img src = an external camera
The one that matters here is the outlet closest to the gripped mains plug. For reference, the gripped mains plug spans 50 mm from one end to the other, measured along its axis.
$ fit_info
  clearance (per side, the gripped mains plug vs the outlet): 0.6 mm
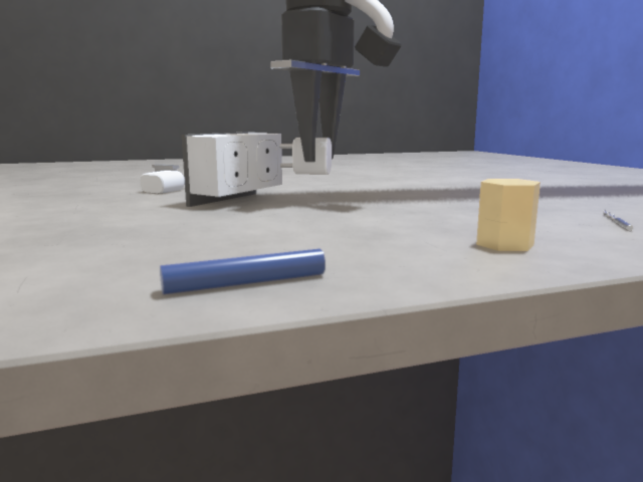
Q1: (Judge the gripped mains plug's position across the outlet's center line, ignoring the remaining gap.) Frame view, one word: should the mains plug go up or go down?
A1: down
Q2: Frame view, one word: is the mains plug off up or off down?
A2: up
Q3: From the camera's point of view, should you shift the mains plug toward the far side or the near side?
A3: The near side
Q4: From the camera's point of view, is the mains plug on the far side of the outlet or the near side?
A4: The far side
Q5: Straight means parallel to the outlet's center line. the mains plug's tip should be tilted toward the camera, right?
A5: no
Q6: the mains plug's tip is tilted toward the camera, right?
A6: yes
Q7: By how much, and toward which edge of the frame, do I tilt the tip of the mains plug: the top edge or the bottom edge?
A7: 2° toward the top edge
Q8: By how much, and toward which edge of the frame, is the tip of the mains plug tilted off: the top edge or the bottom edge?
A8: 2° toward the bottom edge
